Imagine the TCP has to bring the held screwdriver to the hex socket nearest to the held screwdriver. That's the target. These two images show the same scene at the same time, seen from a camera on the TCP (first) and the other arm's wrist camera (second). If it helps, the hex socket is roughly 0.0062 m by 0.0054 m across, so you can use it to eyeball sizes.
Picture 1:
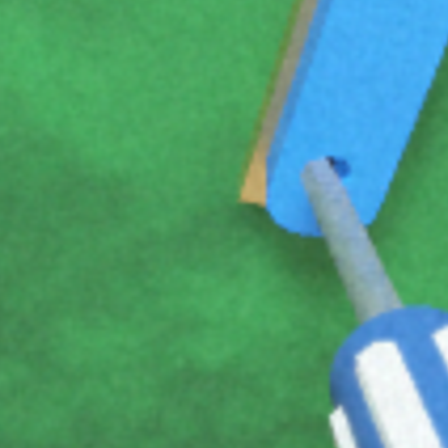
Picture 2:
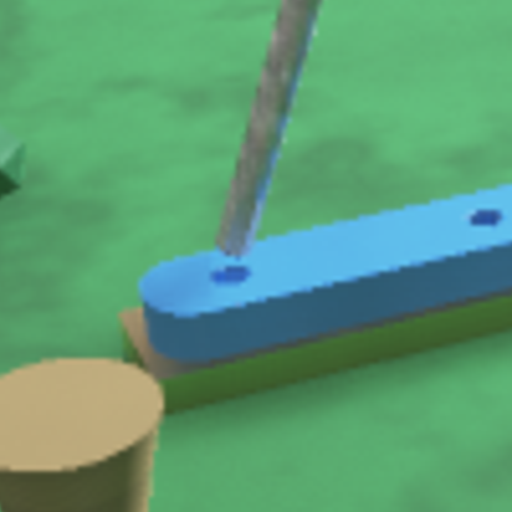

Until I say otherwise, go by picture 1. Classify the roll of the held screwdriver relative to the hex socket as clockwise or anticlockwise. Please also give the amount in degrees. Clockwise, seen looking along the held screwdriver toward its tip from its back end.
Hard to tell from this view: somewhere between 18° clockwise and 18° anticlockwise. A closer look or another angle would help.
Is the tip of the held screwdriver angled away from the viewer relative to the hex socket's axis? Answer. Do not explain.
Yes
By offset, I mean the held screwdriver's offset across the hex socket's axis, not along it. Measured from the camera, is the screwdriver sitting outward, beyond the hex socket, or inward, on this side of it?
Inward
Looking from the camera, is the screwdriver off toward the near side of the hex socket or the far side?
Near side
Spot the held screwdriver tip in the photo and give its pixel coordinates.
[317, 173]
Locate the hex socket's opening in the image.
[332, 172]
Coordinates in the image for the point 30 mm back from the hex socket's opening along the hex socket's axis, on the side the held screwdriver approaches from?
[344, 309]
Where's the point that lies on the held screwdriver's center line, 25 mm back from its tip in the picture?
[345, 237]
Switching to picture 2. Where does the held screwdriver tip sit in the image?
[231, 250]
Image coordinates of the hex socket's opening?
[230, 275]
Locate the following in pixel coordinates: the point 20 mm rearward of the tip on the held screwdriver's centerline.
[264, 133]
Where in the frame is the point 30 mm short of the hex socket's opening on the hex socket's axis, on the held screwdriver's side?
[209, 95]
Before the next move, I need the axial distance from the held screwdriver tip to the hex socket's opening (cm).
0.3 cm
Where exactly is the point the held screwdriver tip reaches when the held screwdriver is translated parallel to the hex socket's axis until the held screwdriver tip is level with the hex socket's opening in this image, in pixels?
[233, 265]
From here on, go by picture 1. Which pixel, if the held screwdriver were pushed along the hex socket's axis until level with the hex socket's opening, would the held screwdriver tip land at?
[316, 163]
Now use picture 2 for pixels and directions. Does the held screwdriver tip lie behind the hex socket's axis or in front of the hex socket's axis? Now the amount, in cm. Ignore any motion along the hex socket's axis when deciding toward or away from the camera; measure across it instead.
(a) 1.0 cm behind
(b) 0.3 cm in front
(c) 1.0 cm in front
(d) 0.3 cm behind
d
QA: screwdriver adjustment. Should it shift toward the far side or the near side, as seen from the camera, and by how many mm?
Near side, 3 mm
